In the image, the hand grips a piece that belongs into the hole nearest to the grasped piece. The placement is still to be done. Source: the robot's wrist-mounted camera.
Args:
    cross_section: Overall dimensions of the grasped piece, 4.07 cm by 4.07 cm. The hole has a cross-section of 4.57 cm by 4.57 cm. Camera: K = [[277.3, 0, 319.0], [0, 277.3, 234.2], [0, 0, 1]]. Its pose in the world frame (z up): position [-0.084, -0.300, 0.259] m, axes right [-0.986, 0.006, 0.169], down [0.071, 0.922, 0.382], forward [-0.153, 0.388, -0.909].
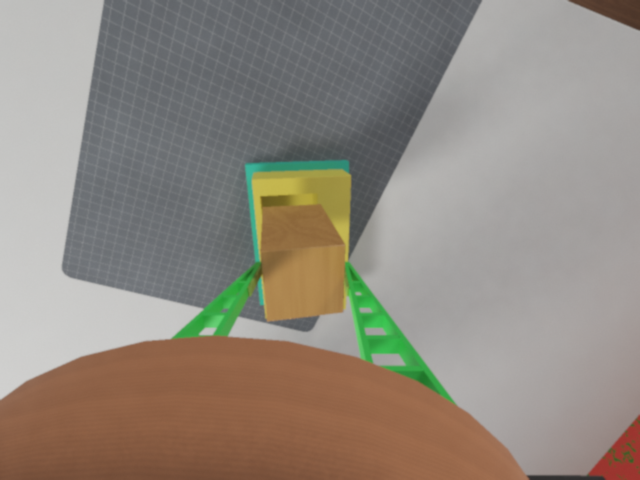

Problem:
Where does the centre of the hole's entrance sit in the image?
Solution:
(290, 221)
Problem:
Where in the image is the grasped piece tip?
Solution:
(293, 232)
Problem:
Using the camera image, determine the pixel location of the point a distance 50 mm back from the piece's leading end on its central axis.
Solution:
(300, 264)
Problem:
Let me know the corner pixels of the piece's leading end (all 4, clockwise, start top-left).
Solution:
(263, 207), (320, 204), (320, 254), (267, 258)
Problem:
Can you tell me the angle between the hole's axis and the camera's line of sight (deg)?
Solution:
20°
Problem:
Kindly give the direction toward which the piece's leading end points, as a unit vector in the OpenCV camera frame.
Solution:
[-0.17, -0.38, 0.91]
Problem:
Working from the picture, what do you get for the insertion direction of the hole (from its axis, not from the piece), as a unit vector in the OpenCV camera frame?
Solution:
[-0.17, -0.38, 0.91]
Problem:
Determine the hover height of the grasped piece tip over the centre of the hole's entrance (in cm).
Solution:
2.89 cm
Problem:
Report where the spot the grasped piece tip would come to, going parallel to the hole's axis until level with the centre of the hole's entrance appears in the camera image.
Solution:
(290, 219)
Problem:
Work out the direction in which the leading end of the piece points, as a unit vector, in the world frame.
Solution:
[0.00, 0.00, -1.00]
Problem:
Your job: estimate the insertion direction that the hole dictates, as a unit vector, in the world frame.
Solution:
[0.00, 0.00, -1.00]
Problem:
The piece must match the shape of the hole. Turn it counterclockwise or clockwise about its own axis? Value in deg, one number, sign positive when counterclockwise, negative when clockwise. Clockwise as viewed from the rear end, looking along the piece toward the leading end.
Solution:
0
